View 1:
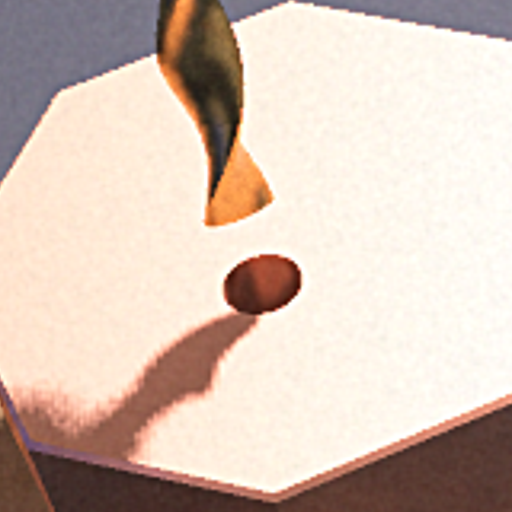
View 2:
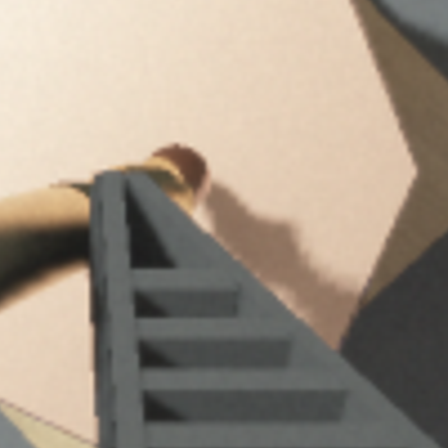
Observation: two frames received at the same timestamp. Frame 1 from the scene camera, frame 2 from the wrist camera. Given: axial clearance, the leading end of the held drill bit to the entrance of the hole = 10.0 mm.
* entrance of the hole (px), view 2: (175, 179)
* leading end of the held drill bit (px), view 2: (171, 187)
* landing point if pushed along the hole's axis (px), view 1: (262, 279)
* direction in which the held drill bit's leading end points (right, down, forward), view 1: [0.10, 0.74, 0.66]
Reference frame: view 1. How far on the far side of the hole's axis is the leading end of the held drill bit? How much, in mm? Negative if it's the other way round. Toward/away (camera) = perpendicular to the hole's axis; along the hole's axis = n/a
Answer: 0.6
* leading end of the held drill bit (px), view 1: (239, 210)
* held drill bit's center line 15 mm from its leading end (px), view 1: (204, 76)
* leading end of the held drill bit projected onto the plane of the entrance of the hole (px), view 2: (170, 179)
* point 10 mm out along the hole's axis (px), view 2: (176, 187)
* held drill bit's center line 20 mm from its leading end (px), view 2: (120, 206)
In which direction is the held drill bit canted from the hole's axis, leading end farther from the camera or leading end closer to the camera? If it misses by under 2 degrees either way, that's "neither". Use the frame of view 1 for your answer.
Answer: closer
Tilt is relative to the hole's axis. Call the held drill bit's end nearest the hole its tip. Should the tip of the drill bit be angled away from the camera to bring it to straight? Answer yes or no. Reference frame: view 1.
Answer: yes
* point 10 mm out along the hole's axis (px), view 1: (239, 215)
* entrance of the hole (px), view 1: (262, 284)
